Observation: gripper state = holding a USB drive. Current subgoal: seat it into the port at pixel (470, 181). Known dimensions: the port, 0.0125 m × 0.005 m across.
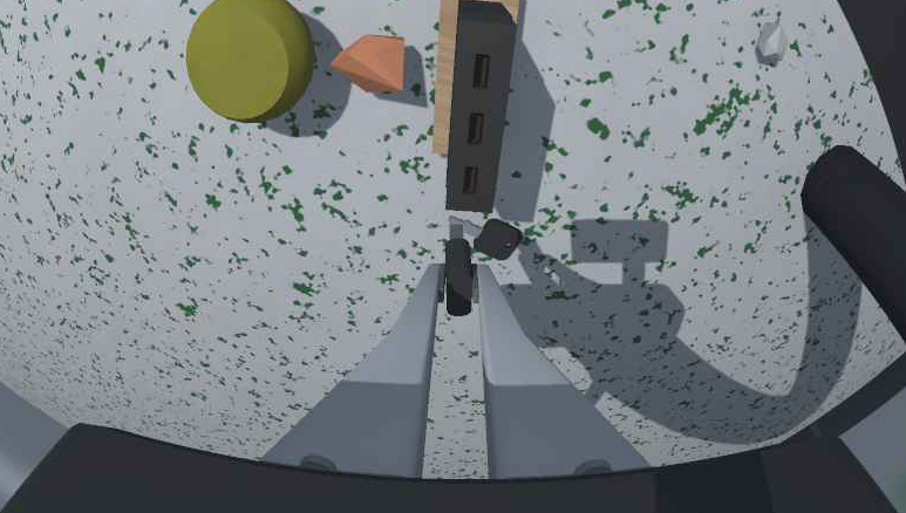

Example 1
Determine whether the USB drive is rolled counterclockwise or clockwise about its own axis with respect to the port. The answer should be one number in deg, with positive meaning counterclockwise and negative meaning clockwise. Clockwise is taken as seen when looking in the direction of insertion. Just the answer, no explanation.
3.8
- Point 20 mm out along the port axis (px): (471, 209)
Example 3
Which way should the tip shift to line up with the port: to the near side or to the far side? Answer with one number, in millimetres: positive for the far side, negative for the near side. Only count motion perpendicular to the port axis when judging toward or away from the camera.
-11.2
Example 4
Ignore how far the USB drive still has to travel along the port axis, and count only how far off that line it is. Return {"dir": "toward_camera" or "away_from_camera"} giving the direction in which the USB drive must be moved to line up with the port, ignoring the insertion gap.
{"dir": "toward_camera"}
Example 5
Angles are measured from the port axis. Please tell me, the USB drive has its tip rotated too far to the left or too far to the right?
Too far to the left.
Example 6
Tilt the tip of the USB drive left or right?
Right
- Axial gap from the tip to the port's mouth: 21.0 mm
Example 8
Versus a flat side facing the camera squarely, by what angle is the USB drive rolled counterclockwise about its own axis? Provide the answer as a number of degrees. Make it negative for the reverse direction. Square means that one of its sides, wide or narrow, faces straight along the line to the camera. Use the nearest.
-3.0
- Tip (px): (456, 237)
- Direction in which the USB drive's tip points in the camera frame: [-0.02, -0.64, 0.77]
